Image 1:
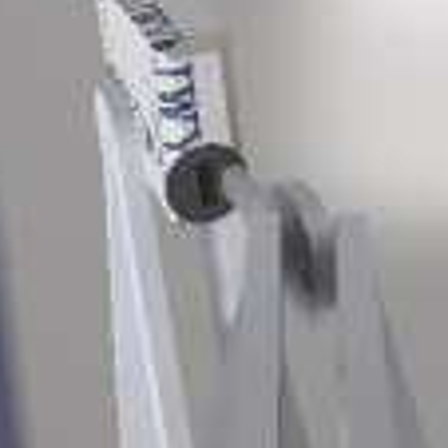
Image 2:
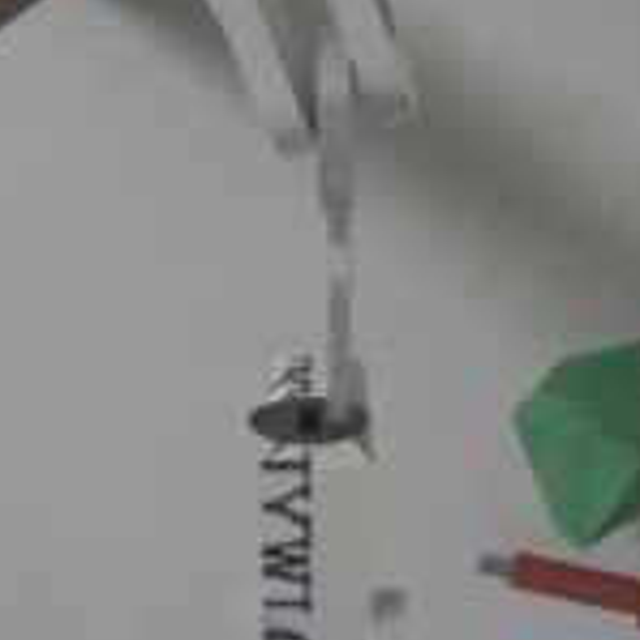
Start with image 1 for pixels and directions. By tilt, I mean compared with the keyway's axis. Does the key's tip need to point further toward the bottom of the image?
No
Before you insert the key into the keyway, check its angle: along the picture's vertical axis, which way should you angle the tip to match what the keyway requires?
Up
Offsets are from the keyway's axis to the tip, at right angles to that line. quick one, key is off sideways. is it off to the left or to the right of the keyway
to the right
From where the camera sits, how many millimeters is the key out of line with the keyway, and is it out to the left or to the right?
3 mm, to the right
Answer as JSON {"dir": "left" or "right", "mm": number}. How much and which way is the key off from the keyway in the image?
{"dir": "right", "mm": 3}
